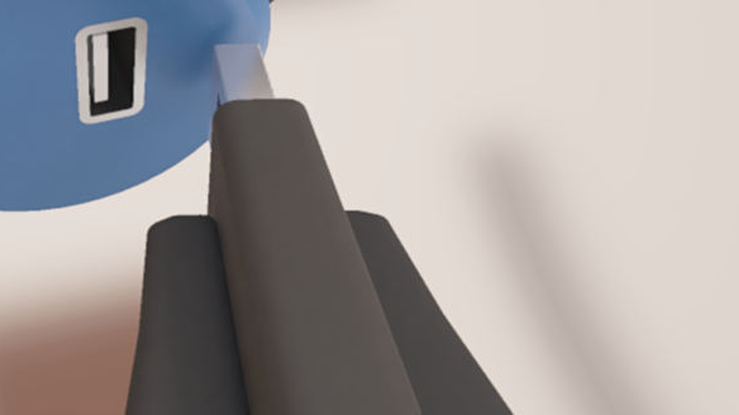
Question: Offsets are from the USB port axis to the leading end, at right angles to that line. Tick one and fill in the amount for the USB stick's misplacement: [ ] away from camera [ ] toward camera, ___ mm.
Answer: Away from camera, 6.9 mm
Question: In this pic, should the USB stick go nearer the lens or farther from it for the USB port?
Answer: Nearer
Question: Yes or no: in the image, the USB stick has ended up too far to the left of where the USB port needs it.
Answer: No
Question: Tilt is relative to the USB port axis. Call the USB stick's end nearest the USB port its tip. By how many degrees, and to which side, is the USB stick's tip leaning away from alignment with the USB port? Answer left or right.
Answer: 9 degrees, right
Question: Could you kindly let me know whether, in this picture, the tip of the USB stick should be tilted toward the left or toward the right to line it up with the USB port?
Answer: The tip should be tilted toward the left.
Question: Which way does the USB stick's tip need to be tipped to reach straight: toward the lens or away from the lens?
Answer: Toward the lens, by 17°.
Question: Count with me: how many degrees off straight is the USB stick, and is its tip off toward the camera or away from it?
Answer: 17 degrees, away from the camera.
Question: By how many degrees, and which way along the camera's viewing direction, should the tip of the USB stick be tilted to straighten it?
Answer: 17° toward the camera
